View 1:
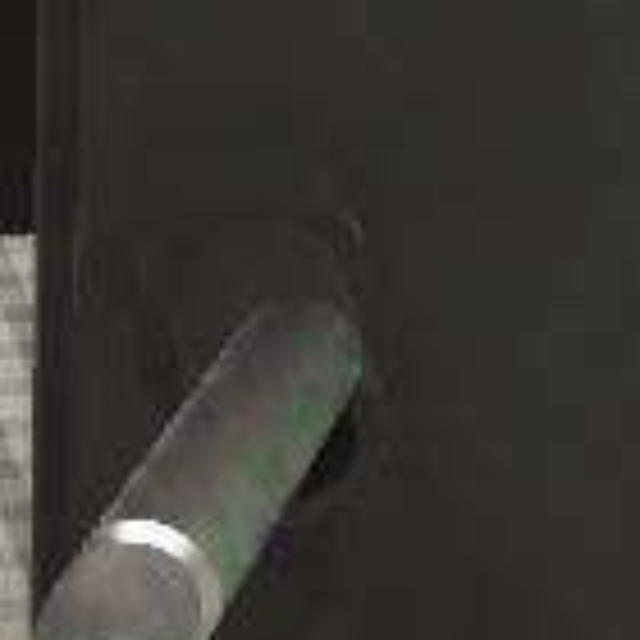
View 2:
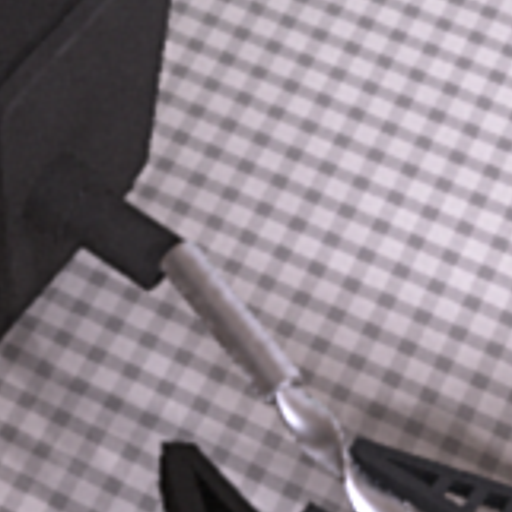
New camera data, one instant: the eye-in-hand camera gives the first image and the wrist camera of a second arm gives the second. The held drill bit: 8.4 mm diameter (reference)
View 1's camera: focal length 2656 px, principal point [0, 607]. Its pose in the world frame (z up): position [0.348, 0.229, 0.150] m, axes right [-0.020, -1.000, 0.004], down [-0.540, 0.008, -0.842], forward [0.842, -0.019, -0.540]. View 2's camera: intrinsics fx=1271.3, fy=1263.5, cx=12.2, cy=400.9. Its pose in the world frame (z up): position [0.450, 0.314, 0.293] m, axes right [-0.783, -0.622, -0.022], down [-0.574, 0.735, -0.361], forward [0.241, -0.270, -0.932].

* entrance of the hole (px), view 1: [291, 443]
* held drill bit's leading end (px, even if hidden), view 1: [301, 353]
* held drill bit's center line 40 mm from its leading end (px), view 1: [120, 629]
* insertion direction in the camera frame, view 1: [-0.02, -0.54, 0.84]
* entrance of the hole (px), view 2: [166, 266]
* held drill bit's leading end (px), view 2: [175, 252]
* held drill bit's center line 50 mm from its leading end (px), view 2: [332, 450]
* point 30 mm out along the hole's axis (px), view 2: [291, 349]
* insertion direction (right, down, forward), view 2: [-0.78, -0.57, 0.24]
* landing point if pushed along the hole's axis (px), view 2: [169, 248]
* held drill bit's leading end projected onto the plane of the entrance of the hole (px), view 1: [298, 343]
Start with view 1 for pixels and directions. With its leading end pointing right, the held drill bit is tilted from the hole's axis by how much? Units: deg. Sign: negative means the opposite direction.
+18
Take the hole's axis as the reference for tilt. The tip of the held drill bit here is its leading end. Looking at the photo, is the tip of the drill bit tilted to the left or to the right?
To the right.
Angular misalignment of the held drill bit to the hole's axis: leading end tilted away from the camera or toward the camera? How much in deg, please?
away, 10 degrees
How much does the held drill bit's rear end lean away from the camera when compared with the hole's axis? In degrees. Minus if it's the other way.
-10
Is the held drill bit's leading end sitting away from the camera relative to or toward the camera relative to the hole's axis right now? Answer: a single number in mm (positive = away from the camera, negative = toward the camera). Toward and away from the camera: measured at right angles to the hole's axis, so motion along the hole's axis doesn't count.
-7.1
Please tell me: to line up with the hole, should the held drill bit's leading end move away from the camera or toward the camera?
away
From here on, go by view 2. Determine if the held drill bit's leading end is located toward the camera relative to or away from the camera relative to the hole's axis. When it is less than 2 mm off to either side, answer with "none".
toward
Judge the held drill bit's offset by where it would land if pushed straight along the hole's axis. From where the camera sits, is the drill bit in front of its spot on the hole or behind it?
in front
